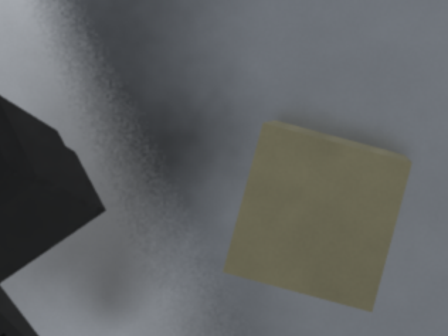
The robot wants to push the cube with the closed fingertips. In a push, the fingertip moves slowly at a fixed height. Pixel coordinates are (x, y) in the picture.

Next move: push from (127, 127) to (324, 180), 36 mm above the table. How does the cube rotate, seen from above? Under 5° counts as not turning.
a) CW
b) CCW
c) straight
a
